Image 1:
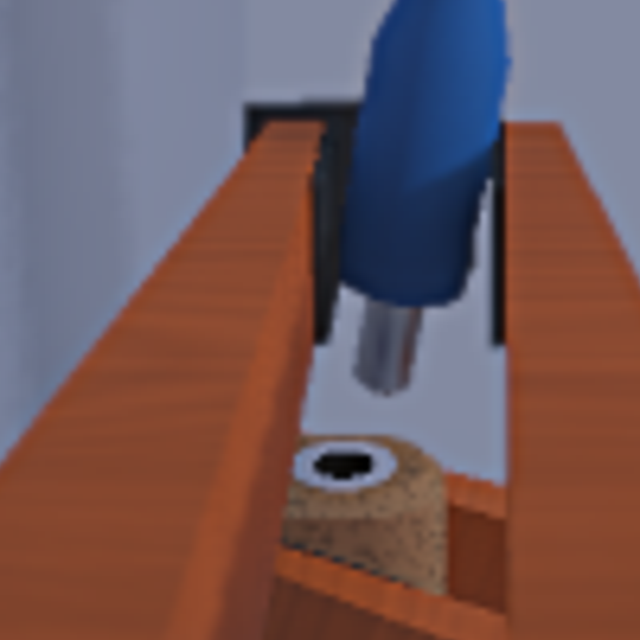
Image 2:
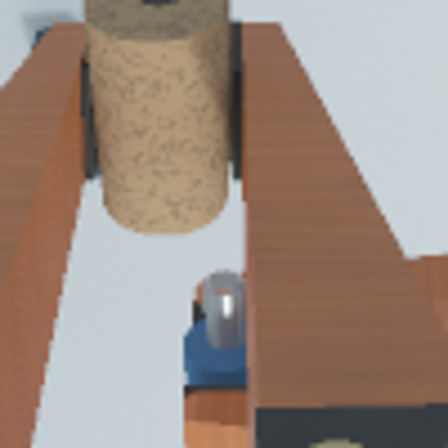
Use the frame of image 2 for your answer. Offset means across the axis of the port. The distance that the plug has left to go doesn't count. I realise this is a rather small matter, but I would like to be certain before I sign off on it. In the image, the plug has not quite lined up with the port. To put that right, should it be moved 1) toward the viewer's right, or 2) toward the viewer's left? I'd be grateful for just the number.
2
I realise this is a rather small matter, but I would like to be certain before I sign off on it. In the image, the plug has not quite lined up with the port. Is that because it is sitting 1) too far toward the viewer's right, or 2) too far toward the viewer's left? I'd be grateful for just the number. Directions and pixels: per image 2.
1
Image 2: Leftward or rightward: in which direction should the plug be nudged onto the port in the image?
Leftward
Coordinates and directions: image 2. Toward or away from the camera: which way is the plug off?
Toward the camera
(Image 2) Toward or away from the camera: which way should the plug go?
Away from the camera
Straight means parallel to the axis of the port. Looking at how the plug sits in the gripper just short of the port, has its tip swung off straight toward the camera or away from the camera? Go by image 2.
Its tip has swung 11° away from the camera.
